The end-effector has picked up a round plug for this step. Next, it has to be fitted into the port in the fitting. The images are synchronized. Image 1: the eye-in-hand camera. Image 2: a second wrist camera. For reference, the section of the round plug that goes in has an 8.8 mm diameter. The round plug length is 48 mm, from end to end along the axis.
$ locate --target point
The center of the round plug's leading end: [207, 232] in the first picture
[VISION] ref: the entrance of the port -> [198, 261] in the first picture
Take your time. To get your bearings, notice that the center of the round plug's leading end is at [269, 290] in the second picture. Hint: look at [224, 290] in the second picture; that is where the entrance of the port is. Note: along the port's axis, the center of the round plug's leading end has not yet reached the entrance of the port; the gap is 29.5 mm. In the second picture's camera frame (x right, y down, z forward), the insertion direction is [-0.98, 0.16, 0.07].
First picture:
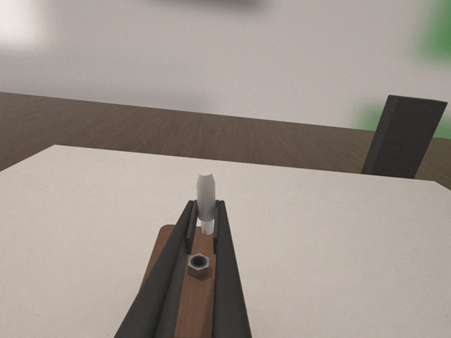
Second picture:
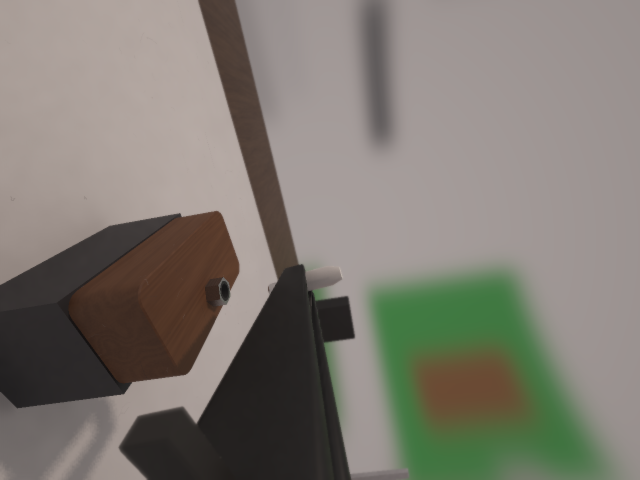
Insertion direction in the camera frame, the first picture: [-0.10, 0.91, 0.40]
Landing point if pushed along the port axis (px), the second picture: [226, 297]
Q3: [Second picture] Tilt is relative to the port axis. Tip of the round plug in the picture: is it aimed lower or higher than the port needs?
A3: lower
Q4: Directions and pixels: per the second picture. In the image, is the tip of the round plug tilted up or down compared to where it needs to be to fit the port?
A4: down
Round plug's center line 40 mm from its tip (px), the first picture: [205, 184]
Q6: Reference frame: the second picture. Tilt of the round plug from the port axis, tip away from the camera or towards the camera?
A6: Away
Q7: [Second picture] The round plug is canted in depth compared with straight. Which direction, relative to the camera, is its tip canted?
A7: Away from the camera
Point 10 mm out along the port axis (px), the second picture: [239, 288]
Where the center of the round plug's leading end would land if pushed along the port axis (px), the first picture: [204, 262]
